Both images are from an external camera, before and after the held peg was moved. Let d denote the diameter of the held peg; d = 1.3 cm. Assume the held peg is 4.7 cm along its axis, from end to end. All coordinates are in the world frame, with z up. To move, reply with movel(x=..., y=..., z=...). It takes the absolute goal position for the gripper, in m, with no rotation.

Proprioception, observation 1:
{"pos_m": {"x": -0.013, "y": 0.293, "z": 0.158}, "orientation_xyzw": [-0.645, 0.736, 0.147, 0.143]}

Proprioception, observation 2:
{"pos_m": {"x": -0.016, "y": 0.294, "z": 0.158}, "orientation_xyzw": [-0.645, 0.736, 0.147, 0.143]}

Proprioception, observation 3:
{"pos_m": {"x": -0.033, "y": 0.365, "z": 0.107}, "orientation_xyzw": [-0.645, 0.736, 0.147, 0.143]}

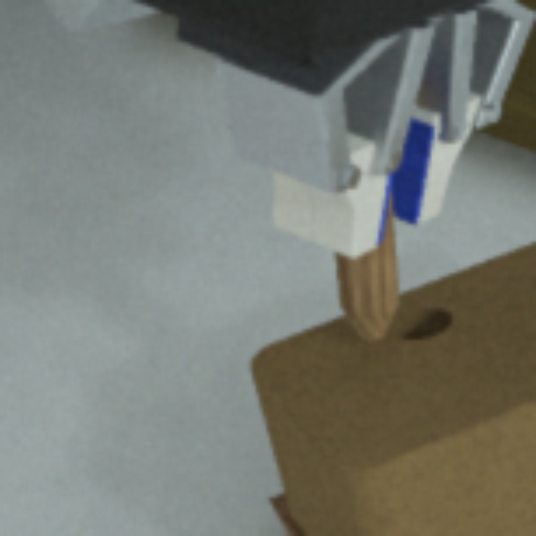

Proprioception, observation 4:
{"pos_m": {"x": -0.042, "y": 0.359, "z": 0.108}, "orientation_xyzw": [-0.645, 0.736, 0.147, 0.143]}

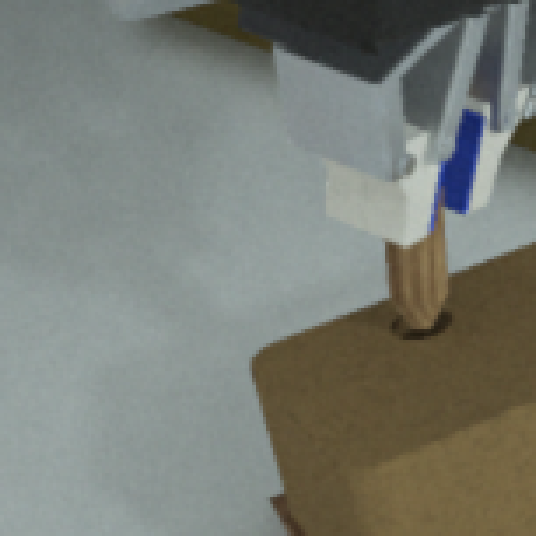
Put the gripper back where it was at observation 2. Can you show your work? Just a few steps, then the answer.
Now at {"x": -0.042, "y": 0.359, "z": 0.108}
Move by {"x": 0.026, "y": -0.065, "z": 0.050}
x: -0.042 + 0.026 = -0.016
y: 0.359 - 0.065 = 0.294
z: 0.108 + 0.050 = 0.158
So: movel(x=-0.016, y=0.294, z=0.158)
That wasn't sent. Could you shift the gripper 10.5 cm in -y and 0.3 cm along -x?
movel(x=-0.045, y=0.254, z=0.108)
